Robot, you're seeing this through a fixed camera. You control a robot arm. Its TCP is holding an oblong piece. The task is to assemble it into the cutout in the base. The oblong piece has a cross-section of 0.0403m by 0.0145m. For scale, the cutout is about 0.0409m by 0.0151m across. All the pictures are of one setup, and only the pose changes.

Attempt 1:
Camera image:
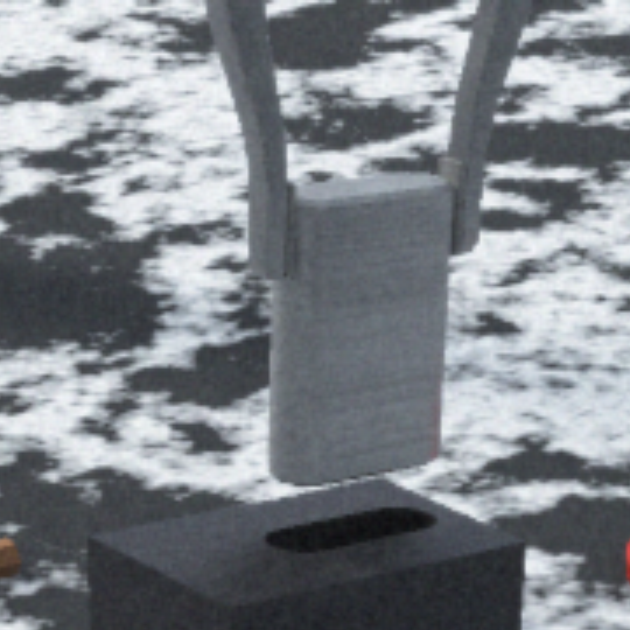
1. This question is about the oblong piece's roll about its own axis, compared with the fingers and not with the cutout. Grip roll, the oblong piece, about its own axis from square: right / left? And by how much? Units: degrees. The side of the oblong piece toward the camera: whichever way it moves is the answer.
0°

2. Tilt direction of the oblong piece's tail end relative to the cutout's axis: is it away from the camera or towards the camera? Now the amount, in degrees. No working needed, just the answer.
0°

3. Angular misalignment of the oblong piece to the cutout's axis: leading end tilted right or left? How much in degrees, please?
0°

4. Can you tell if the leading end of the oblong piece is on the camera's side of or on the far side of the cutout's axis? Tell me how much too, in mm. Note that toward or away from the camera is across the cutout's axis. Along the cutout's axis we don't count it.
0.0 mm
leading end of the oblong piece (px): (354, 467)
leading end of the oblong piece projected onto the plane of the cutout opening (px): (352, 529)

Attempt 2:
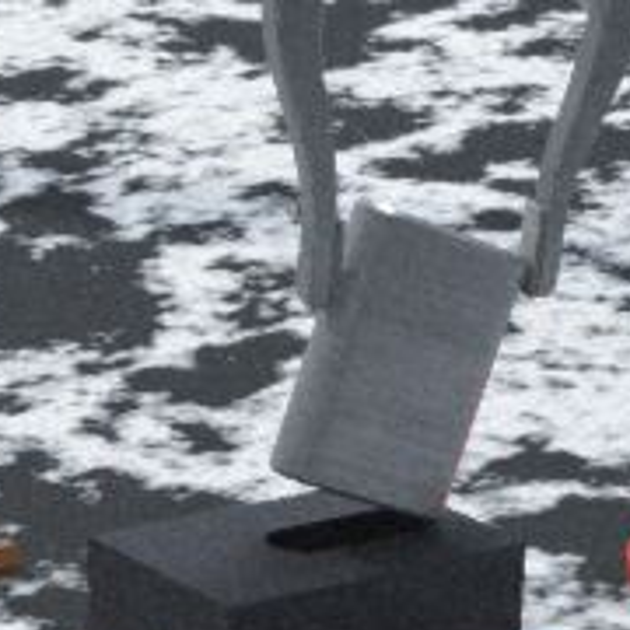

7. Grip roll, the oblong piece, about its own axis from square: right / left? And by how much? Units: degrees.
1° right

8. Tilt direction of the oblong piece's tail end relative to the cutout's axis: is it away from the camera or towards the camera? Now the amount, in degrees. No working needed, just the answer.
13° away

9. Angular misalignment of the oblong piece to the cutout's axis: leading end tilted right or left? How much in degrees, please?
16° left

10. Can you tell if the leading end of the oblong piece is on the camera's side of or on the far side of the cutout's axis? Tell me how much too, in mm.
0.3 mm to the camera's side
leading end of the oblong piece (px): (353, 496)
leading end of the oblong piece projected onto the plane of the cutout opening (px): (352, 529)

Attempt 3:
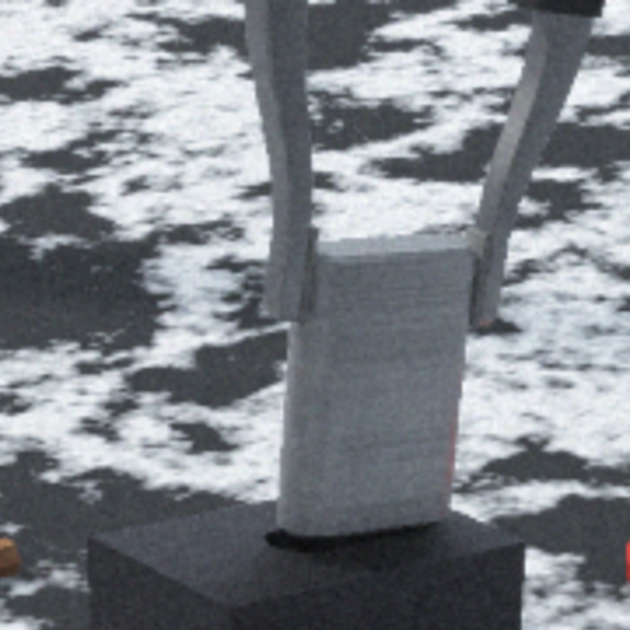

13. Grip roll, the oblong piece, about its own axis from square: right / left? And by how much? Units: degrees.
0°

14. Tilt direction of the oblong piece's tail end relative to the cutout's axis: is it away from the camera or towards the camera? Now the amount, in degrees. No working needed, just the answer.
1° away

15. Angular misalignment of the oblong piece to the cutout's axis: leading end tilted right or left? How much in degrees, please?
2° left

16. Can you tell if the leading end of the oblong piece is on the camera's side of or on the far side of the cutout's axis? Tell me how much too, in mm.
3.5 mm to the camera's side
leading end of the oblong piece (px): (363, 523)
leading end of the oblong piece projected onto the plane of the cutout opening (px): (363, 535)
